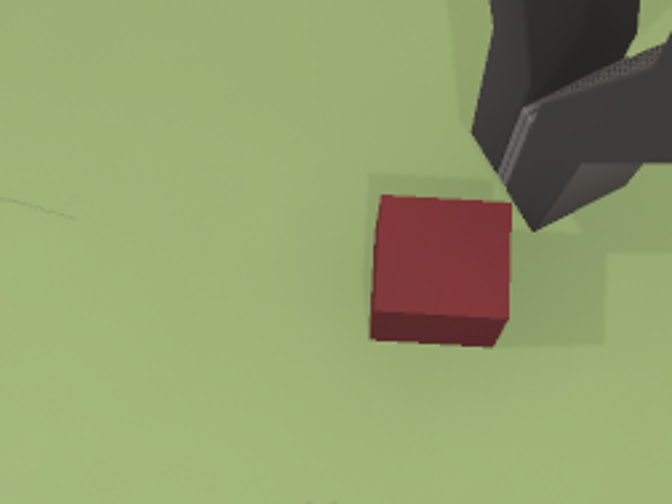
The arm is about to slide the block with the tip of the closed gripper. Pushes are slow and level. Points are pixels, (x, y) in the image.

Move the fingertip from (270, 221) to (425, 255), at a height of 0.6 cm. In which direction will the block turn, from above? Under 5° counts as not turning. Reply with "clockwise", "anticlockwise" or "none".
clockwise

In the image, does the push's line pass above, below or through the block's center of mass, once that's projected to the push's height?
Above it

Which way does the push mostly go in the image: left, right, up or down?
right
